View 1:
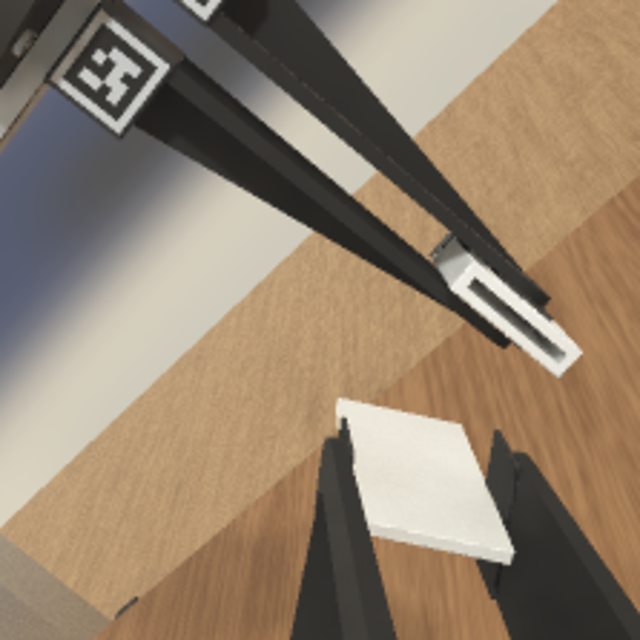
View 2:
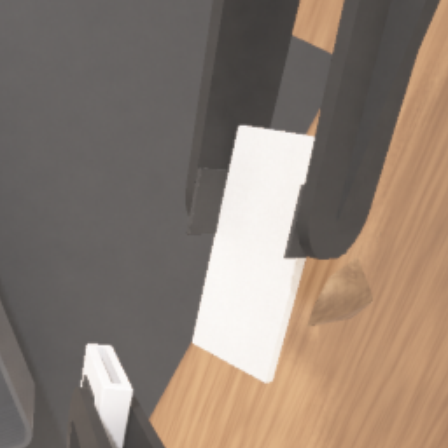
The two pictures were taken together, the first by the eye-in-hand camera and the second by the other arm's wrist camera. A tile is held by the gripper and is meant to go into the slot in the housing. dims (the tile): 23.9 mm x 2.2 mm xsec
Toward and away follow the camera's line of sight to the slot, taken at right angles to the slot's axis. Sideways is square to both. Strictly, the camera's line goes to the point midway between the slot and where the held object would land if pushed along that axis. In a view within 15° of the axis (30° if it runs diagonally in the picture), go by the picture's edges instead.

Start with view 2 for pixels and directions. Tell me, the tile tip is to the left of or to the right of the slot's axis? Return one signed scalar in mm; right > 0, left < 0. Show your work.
Leading end at x=229, y=361, slot at x=108, y=364
Gap along the axis ≈ 5.8 mm
Pushed straight in, it lands at x=224, y=383
Its miss has a component of 118.1 px right
Scale that way ≈ 4.17 px/mm
Offset = 118.1 / 4.17 = 28.3 mm
Answer: +28.3
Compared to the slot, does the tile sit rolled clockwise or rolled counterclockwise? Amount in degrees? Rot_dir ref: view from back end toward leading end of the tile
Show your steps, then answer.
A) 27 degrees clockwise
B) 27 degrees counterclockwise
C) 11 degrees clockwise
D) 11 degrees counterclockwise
Across its leading end, its midline runs from x=195, y=342 to x=268, y=382
Matched to the slot, that would run from x=214, y=342 to x=247, y=383
So it's rolled about 27° counterclockwise
Answer: B
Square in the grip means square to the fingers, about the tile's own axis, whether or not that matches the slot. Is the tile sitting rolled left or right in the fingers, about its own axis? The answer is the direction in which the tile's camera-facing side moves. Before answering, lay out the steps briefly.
Across its leading end, its midline runs from x=195, y=342 to x=268, y=382
Square in the fingers, that would run from x=191, y=343 to x=272, y=381
So it's rolled about 7° left
Answer: Left
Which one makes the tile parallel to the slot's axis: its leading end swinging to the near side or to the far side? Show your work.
If it were straight, the tile would be seen about 71° from end-on
It's seen about 69° from end-on
Its back end leans 71 - 69 = 2° to the near side, so its leading end points to the far side
Answer: Near side
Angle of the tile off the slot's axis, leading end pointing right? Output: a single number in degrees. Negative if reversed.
-1
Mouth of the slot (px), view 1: x=517, y=321
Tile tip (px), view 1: x=398, y=416
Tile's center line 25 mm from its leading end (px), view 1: x=412, y=467
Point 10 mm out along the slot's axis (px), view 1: x=530, y=337
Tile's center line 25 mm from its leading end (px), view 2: x=254, y=261
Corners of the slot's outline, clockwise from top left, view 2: x=95, y=346, x=105, y=347, x=122, y=384, x=111, y=383
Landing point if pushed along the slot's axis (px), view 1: x=394, y=405
